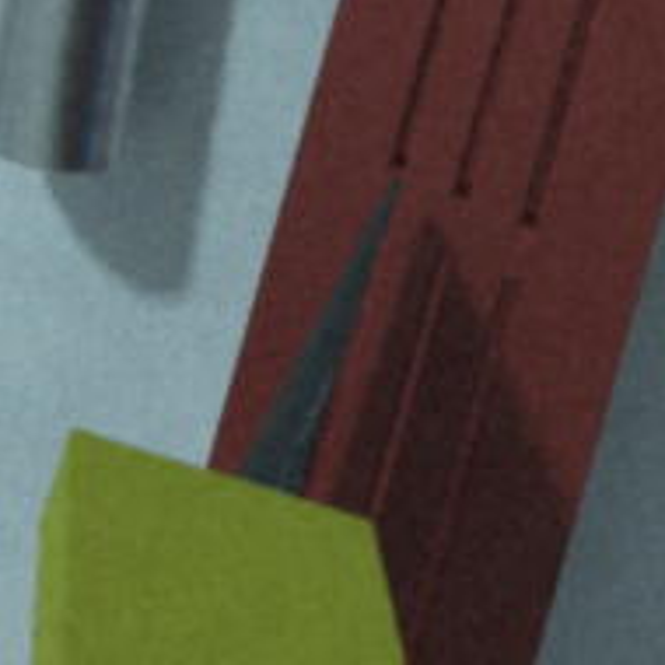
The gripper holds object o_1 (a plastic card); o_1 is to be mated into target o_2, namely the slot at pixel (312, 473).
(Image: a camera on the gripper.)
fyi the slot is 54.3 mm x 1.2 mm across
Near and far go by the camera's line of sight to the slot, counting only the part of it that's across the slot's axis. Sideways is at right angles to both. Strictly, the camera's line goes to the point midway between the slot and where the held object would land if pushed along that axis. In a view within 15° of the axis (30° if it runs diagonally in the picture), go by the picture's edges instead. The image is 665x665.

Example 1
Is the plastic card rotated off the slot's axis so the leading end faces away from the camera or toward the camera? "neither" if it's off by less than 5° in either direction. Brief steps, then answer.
If it were straight, the plastic card would be seen about 30° from end-on
It's seen about 30° from end-on
Its tail end leans 30 - 30 = 0°
Answer: neither
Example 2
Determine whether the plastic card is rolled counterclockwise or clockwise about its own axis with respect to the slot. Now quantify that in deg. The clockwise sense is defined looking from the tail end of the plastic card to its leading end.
Clockwise, 2°
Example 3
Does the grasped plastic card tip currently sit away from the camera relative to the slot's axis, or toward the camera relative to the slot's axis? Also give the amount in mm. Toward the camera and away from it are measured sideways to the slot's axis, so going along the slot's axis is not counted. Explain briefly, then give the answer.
Leading end at [316, 423], slot at [312, 473]
Gap along the axis ≈ 4.1 mm
Pushed straight in, it lands at [326, 404]
Its miss has a component of 65.1 px toward the camera
Scale that way ≈ 9.2 px/mm
Offset = 65.1 / 9.2 = 7.1 mm
Answer: Toward, 7.1 mm
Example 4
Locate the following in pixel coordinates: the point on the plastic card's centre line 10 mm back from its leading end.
[292, 474]
